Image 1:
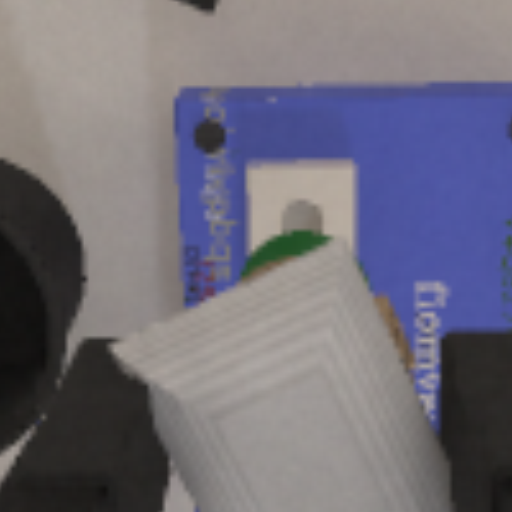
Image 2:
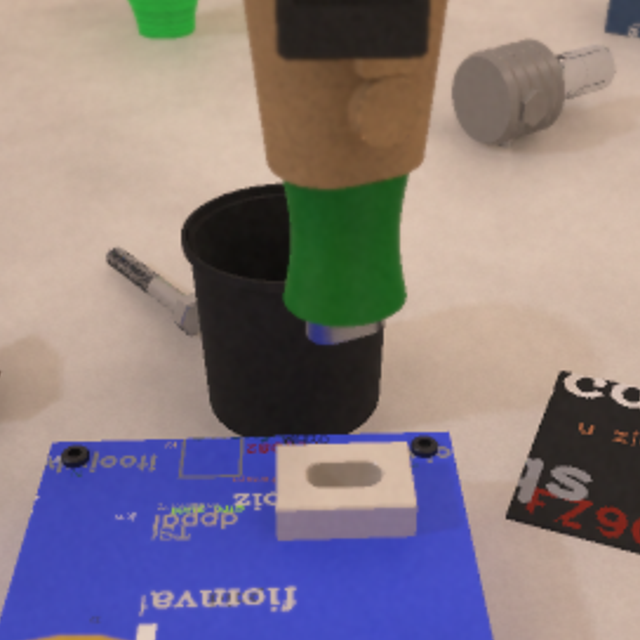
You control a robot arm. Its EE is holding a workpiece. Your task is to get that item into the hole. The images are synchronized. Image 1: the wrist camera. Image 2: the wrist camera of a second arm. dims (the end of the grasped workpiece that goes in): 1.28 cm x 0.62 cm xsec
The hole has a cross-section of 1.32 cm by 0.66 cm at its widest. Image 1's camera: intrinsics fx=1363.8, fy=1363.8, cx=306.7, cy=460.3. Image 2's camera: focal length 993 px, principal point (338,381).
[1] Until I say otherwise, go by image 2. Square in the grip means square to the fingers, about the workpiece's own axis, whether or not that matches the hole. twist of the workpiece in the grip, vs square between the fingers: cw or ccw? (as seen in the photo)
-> ccw
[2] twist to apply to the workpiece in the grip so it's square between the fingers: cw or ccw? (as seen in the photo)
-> cw
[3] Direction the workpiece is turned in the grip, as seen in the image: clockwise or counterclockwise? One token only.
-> counterclockwise
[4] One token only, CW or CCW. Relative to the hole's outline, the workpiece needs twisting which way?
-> CW
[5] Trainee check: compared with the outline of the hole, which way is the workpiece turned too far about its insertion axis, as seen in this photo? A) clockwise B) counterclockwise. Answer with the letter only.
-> B
